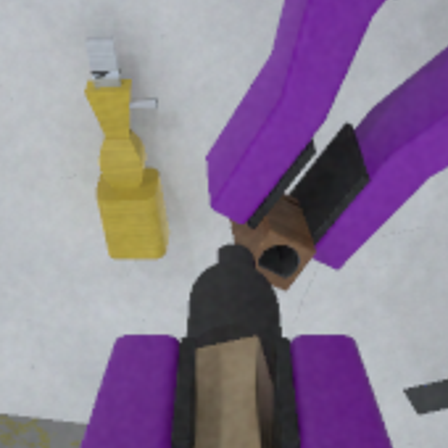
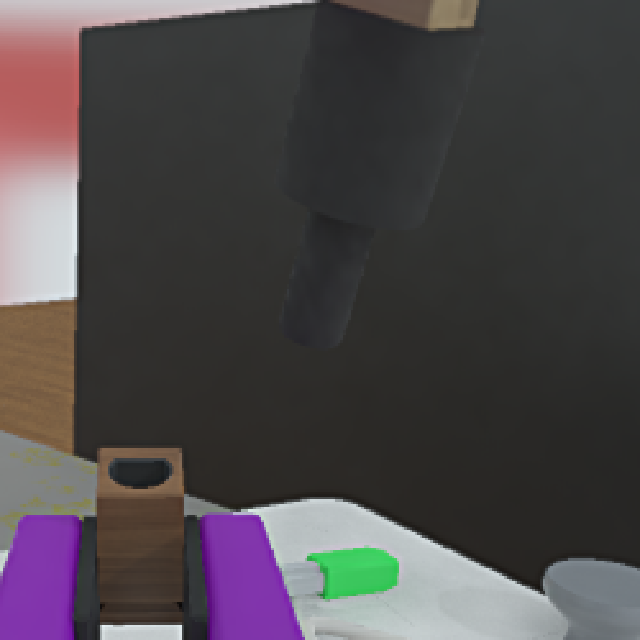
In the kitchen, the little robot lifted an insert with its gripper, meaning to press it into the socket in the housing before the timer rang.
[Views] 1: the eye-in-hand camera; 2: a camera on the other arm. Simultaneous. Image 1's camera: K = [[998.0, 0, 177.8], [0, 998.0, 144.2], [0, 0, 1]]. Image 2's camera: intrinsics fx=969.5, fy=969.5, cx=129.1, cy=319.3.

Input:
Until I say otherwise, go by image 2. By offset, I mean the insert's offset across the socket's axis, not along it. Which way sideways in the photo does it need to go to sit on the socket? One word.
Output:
left
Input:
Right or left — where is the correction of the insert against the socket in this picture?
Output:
Left
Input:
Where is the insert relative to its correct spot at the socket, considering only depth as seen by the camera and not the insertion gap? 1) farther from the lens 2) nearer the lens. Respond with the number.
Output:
2
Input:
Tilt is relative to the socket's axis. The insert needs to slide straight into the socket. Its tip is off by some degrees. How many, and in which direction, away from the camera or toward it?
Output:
2 degrees, away from the camera.
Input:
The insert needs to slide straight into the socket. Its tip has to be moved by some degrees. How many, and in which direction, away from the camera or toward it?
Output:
2 degrees, toward the camera.
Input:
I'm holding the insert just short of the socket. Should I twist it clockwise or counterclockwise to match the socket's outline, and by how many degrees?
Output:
Counterclockwise, 44 degrees.
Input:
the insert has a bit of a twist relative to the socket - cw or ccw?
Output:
cw
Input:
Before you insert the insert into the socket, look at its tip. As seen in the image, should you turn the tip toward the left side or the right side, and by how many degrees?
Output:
The right side, 10 degrees
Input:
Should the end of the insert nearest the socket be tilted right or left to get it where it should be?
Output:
right
